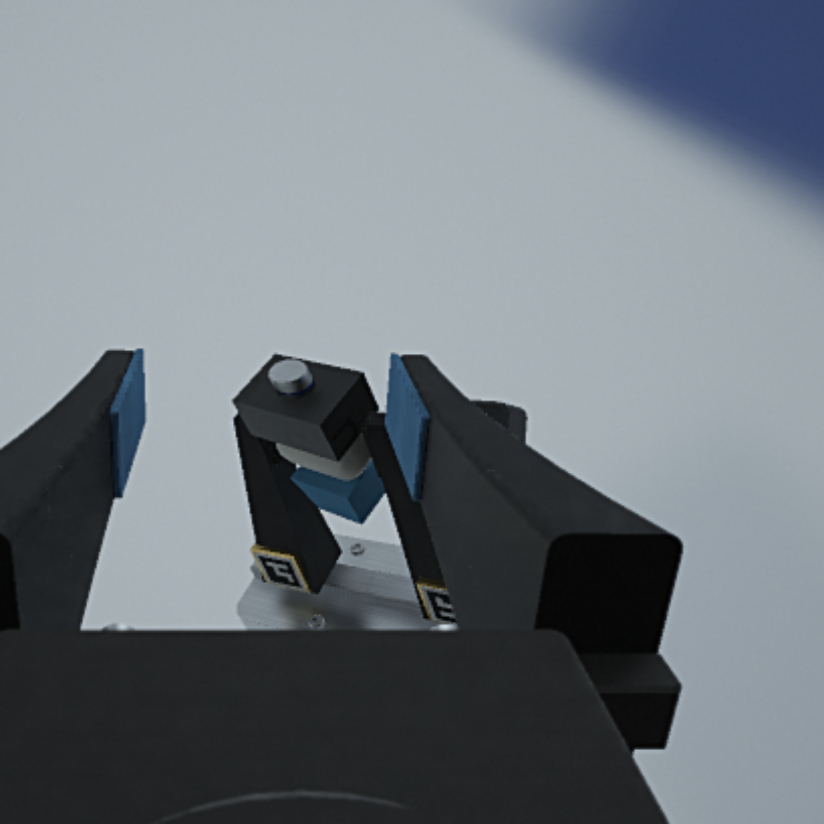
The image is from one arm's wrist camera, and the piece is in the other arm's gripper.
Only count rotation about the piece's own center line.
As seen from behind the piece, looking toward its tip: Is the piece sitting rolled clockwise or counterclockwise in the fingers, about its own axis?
Counterclockwise
